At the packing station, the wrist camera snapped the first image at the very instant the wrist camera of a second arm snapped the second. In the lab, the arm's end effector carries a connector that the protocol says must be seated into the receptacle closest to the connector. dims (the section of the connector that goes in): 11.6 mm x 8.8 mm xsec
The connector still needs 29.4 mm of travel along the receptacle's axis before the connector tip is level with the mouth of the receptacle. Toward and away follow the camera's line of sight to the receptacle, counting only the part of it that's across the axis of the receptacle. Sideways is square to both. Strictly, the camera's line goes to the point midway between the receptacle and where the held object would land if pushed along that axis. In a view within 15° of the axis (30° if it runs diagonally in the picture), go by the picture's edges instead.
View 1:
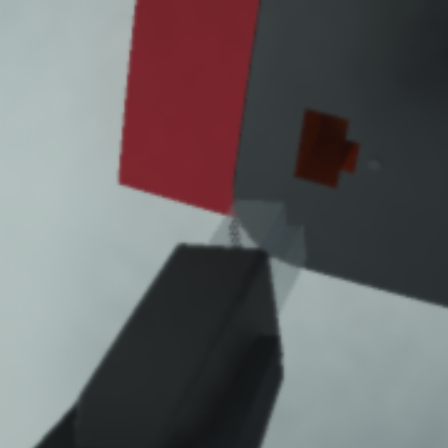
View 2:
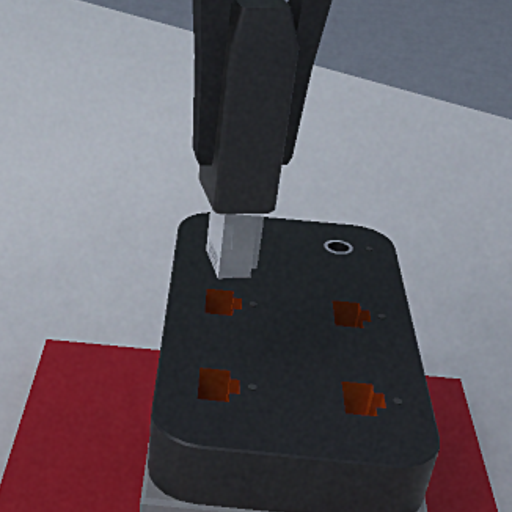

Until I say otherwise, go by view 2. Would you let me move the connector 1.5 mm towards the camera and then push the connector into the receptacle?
No. Turn the connector 14 degrees clockwise, as seen from its rear end. Then make that move, and guide it straight in.
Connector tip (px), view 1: [265, 239]
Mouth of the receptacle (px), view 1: [321, 148]
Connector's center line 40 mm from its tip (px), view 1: [161, 427]
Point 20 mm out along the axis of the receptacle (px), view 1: [284, 214]
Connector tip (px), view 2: [227, 264]
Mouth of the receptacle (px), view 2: [214, 384]
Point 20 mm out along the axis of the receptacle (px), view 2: [223, 307]
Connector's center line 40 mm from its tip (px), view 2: [250, 66]
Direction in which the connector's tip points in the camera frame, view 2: [-0.06, 0.78, 0.62]
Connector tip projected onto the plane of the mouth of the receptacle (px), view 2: [214, 380]
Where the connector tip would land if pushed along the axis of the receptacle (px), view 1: [322, 139]
